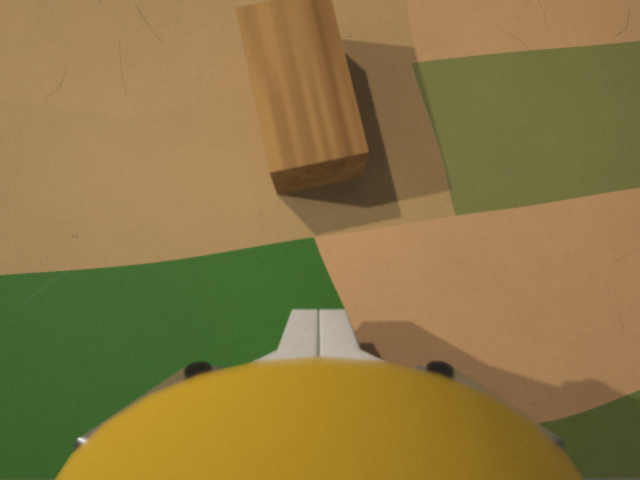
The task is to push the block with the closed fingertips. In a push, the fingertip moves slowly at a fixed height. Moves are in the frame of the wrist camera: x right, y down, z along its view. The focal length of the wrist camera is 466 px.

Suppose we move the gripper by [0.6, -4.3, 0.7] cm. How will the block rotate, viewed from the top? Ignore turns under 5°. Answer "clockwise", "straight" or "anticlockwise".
anticlockwise

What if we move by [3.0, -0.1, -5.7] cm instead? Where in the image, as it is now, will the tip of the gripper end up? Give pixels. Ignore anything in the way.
[596, 452]
